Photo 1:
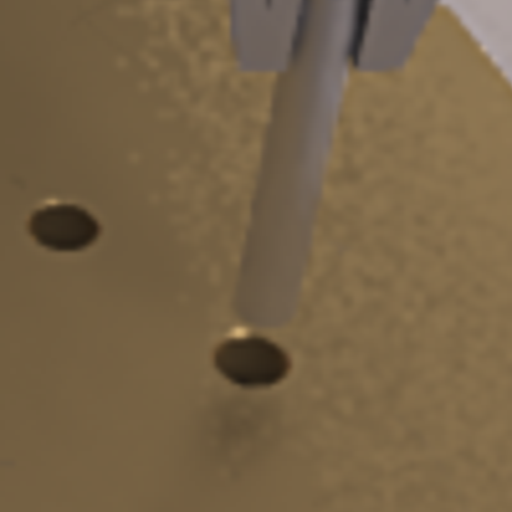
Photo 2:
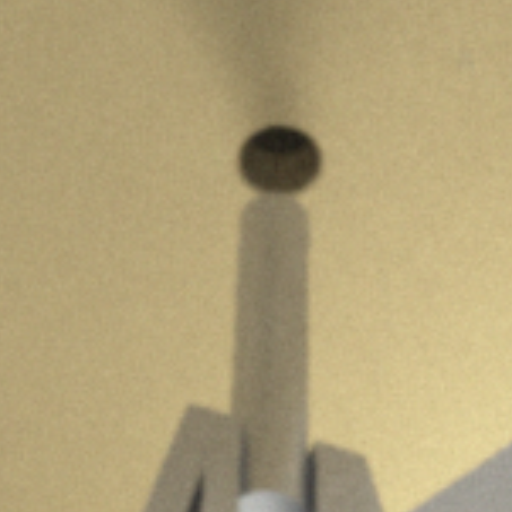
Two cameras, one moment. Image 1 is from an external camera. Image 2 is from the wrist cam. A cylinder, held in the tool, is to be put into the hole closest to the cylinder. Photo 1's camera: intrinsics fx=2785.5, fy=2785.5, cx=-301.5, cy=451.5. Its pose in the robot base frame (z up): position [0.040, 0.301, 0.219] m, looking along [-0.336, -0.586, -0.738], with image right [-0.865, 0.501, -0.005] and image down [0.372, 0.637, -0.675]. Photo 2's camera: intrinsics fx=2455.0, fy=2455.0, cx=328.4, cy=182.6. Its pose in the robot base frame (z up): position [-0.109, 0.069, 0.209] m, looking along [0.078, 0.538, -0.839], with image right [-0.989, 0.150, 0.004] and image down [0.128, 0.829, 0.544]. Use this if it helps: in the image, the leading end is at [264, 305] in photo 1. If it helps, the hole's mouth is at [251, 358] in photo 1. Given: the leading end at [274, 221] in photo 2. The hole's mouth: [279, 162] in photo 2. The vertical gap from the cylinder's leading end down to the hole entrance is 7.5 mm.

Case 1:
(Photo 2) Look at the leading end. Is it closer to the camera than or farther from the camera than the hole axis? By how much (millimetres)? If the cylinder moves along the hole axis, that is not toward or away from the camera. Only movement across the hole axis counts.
farther, 0.8 mm

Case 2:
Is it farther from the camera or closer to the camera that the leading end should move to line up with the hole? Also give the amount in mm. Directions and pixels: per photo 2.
closer, 0.8 mm
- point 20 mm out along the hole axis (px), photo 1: [285, 192]
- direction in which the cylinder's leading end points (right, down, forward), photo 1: [0.00, 0.68, 0.74]
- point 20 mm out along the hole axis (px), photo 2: [276, 306]
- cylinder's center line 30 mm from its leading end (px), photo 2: [268, 464]
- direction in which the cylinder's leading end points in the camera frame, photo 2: [0.00, -0.54, 0.84]
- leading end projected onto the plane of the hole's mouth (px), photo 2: [275, 170]
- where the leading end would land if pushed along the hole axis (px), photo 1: [252, 365]

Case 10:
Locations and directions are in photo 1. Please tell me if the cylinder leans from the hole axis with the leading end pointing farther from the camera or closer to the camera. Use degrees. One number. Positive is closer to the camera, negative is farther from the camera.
0
